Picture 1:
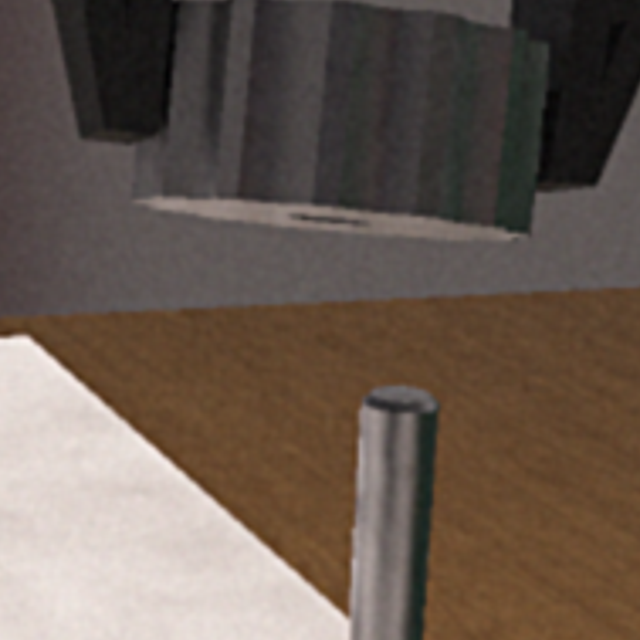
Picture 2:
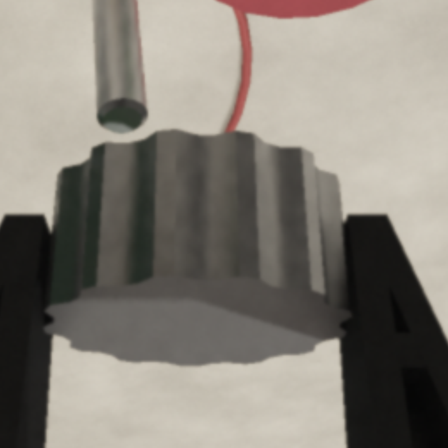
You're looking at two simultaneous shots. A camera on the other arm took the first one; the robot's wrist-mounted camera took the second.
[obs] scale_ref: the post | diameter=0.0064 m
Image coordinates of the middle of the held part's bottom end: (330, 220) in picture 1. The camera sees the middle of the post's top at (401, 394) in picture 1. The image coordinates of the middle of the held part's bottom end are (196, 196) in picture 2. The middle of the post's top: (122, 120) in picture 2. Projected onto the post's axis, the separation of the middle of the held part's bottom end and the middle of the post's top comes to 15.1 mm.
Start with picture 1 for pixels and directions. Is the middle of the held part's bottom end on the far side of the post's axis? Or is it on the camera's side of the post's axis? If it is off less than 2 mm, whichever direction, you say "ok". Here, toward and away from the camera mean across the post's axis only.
camera's side
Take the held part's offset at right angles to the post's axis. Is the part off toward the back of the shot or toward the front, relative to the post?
Toward the front
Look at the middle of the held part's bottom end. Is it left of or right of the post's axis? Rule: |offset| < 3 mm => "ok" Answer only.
left
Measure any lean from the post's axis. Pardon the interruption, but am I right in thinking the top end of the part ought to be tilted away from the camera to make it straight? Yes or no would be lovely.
No
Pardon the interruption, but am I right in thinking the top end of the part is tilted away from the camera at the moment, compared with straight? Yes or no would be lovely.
Yes
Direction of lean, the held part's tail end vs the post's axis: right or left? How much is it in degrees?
right, 2 deg
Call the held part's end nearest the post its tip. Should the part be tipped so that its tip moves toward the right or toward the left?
Its tip should move toward the right.
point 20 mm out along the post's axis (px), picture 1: (416, 151)
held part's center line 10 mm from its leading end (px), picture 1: (342, 91)
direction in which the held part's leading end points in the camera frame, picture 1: [-0.09, 0.99, 0.09]
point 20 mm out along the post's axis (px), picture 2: (132, 255)
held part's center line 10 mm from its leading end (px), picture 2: (196, 284)
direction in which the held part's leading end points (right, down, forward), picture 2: [0.00, -0.85, 0.52]
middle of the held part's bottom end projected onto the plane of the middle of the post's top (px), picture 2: (183, 98)
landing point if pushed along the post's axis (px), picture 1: (320, 406)
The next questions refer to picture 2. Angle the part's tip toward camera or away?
away
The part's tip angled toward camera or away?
toward
